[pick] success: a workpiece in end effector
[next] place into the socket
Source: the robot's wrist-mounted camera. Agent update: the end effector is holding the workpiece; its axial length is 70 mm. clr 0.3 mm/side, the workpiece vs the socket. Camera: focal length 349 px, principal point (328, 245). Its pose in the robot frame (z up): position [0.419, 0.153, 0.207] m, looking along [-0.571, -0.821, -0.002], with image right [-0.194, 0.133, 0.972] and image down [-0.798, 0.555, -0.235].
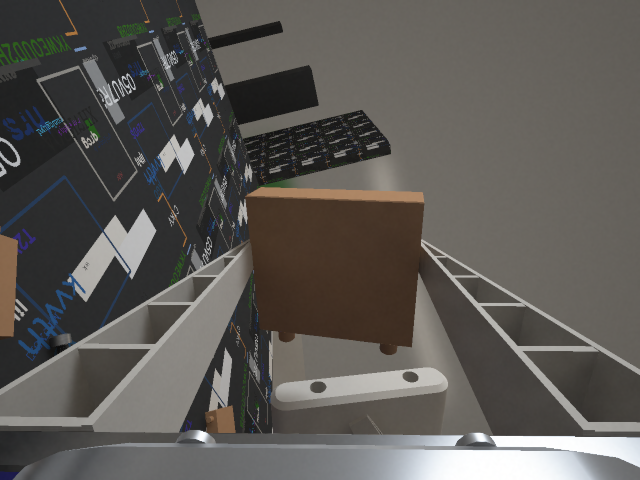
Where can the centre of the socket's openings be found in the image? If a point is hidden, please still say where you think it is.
(365, 381)
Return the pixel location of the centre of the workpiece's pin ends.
(336, 343)
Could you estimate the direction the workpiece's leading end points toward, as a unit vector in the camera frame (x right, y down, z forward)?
[0.02, 0.93, 0.38]
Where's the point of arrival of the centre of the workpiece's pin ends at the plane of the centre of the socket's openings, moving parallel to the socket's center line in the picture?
(336, 389)
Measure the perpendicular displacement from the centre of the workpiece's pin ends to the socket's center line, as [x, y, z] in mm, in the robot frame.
[-4.2, -3.2, 14.6]
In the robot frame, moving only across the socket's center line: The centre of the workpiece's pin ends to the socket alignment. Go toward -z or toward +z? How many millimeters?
+z, 14.6 mm
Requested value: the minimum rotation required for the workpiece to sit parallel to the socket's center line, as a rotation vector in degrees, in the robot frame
[0, -1, -2]
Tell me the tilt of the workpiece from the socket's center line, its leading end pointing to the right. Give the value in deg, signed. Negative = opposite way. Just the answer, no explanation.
1
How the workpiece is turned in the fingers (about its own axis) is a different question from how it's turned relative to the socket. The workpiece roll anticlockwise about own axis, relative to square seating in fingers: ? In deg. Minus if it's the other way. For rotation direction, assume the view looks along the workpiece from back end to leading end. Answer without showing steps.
-11
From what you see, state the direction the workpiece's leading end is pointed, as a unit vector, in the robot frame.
[-0.96, 0.21, -0.20]
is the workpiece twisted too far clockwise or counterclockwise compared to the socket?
clockwise
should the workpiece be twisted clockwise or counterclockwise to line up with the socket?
counterclockwise
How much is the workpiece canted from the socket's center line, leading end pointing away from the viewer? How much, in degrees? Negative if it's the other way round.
2
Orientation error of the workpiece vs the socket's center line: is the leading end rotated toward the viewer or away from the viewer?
away
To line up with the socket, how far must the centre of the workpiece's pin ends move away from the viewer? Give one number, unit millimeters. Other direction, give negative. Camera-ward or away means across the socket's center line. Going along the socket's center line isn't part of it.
6.4
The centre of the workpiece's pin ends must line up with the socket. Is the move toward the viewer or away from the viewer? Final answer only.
away
